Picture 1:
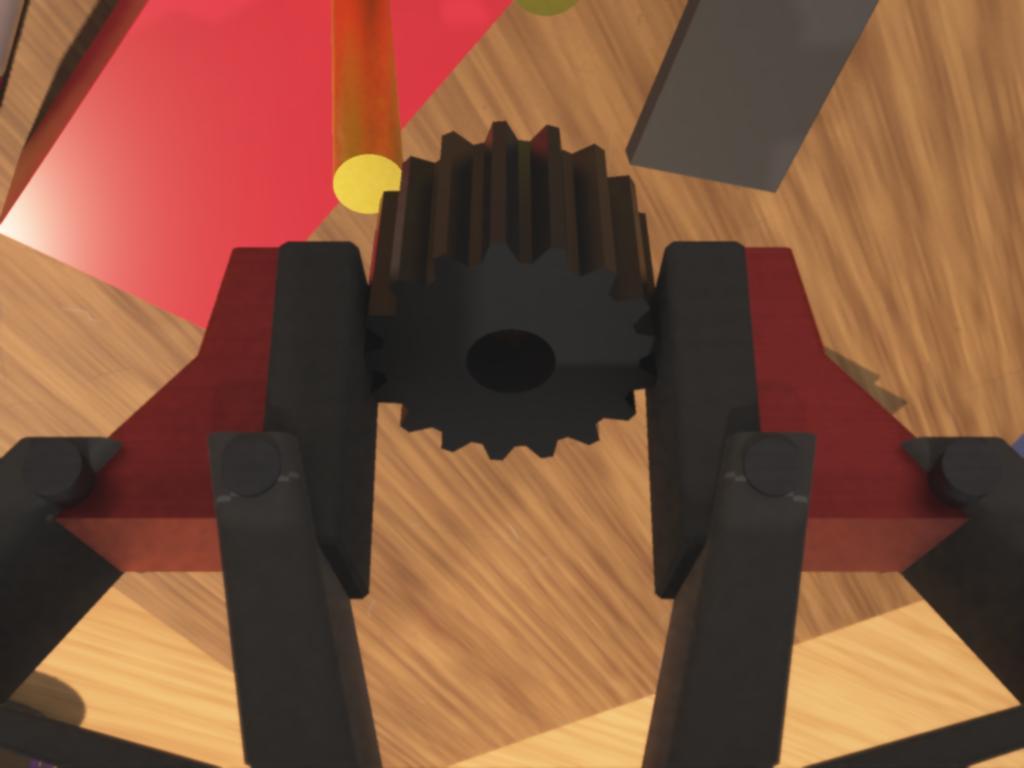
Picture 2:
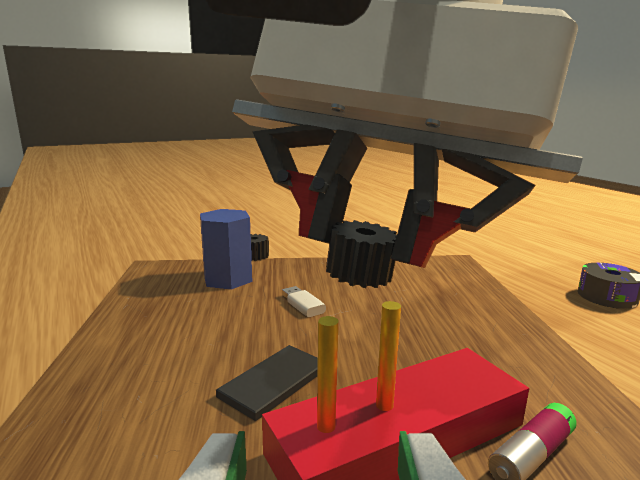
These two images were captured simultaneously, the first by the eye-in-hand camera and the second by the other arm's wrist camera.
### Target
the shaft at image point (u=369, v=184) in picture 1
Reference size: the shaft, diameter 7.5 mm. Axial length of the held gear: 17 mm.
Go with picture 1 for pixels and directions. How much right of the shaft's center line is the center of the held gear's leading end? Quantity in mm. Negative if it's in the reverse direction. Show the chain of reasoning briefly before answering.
Leading end at (511, 236), shaft at (369, 184)
Gap along the axis ≈ 12.0 mm
Pushed straight on, it lands at (498, 166)
Its miss has a component of 130.1 px right
Scale that way ≈ 9.55 px/mm
Offset = 130.1 / 9.55 = 13.6 mm
Answer: 13.6
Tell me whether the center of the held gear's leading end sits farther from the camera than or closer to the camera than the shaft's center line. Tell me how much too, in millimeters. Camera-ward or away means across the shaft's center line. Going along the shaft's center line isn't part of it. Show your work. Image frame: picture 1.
Picture 1: leading end at (511, 236), shaft at (369, 184)
Picture 2: leading end at (358, 273), shaft at (391, 305)
Let g be the gap along the axis, d the offset away from picture 1's camera, and s the offset to the right in picture 1
s ≈ 13.6 mm
In picture 1 it looks 5.4 mm out along the axis: 0.58 g + 0.81 d - 0.08 s = 5.4
In picture 2 it looks 11.5 mm out along the axis: 0.9 g + 0.43 d + 0.07 s = 11.5
Solving: g = 12.0 mm, d = -0.6 mm
Answer: closer, 0.6 mm
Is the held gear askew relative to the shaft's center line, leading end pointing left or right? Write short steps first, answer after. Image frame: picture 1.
Leading end at (511, 236)
10 mm back along its center line: (511, 305)
If it were straight, that would be at (523, 303)
The difference has a component of 12.3 px left
At about 10.87 px/mm, that's 12.3 / 10.87 = 1.1 mm
Its back end leans asin(1.1 / 10) = 6° that way, so its leading end points right
Answer: right
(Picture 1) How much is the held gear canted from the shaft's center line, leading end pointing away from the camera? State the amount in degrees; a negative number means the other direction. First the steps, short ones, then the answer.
If it were straight, the held gear would be seen about 38° from end-on
It's seen about 39° from end-on
Its back end leans 39 - 38 = 1° farther from the camera, so its leading end points closer to the camera
Answer: -1
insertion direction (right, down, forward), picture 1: [-0.11, -0.70, 0.70]
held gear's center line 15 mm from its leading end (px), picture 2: (364, 237)
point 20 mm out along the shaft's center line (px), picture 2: (394, 257)
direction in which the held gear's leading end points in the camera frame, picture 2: [-0.12, 0.93, 0.35]
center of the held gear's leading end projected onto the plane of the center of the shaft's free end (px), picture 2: (357, 300)
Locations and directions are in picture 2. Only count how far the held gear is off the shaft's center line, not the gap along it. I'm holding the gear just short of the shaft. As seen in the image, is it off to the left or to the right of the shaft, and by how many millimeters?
To the left, 13.5 mm
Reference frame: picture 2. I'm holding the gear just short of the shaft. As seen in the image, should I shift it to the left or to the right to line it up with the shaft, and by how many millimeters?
To the right, 13.5 mm
